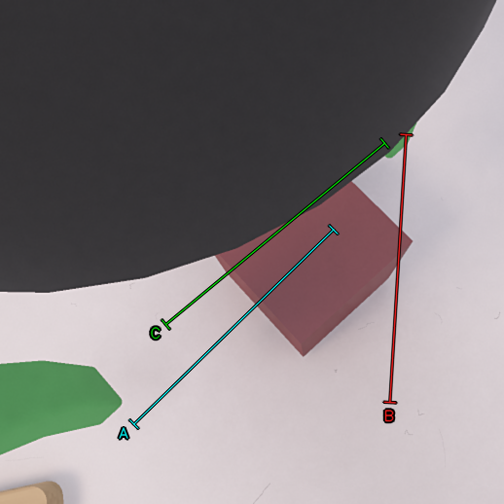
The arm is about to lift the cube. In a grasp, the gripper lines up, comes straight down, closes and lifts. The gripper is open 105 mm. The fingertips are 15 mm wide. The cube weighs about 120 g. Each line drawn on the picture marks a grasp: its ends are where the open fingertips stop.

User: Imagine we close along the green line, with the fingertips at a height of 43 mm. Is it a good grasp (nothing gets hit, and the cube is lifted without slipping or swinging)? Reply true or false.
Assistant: true
